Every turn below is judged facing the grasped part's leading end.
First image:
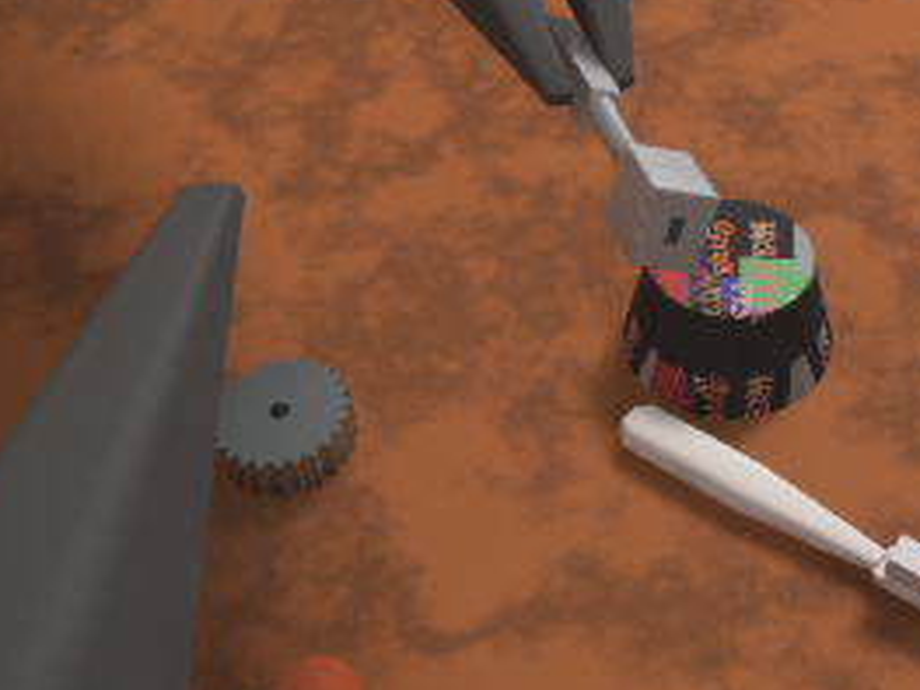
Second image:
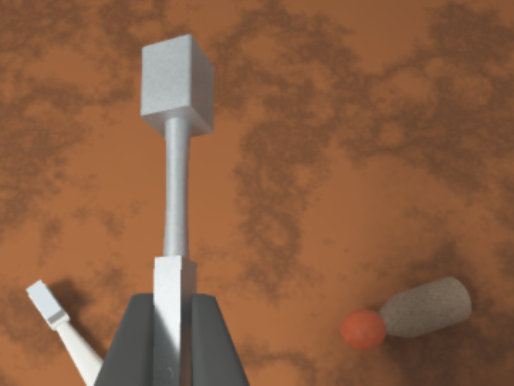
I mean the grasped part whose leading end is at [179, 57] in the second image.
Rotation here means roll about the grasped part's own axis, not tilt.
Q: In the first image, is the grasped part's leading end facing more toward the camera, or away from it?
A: toward

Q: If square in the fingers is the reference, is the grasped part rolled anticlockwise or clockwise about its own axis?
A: clockwise
